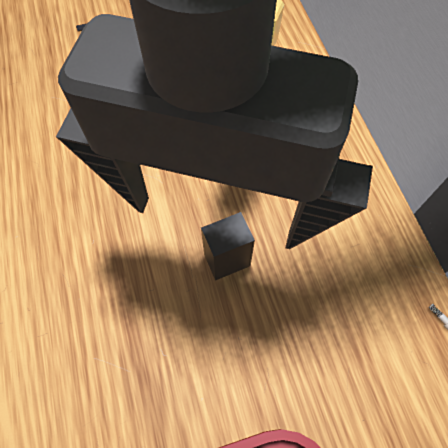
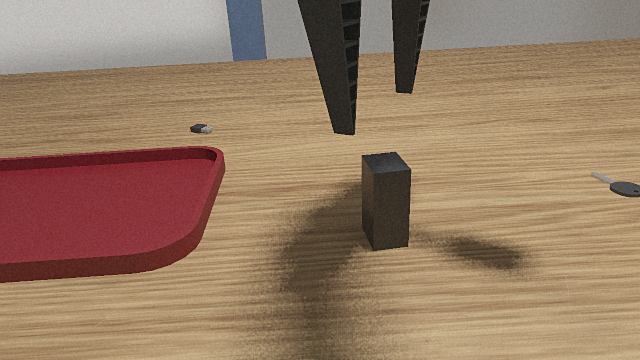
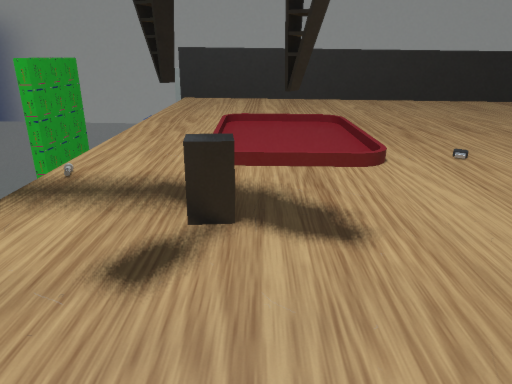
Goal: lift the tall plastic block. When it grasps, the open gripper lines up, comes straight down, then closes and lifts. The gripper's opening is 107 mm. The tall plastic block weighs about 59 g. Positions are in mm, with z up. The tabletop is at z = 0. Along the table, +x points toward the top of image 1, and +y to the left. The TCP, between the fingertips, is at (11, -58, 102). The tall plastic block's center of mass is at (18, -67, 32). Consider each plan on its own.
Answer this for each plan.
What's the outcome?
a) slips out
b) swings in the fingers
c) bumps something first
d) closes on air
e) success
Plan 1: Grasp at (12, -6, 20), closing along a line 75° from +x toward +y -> c
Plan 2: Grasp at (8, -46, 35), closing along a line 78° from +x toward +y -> a
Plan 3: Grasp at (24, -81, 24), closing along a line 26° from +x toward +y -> e
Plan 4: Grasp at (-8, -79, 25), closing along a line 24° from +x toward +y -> e
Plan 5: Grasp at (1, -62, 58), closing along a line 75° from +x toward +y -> a
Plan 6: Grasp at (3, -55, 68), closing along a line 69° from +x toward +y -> d
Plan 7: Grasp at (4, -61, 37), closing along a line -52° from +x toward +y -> e
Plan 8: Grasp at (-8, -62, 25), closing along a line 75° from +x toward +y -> a
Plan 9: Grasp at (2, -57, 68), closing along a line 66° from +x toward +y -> d
